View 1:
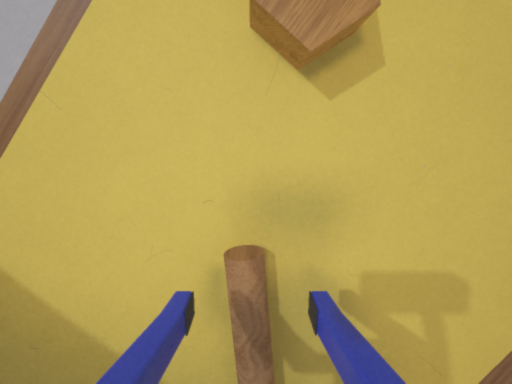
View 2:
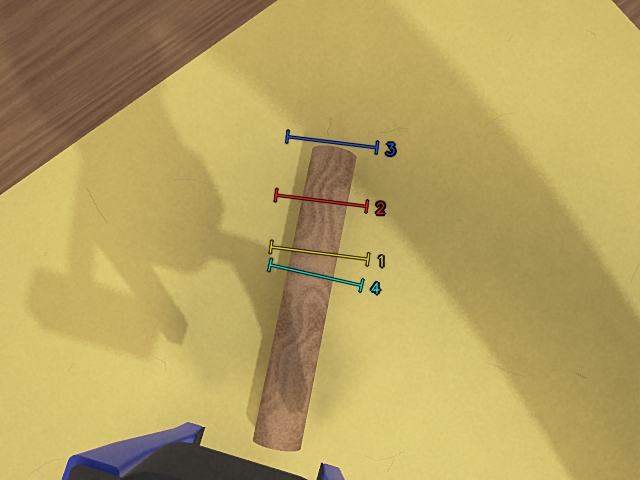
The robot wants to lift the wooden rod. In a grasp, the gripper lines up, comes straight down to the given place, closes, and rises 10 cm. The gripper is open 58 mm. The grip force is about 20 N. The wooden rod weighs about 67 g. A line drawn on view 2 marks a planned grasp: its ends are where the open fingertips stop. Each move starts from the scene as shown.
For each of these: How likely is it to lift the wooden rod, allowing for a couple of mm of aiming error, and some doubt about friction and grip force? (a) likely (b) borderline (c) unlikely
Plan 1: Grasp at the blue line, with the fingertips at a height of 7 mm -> c
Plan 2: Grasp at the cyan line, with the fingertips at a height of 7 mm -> a
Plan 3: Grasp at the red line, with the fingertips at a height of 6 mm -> a
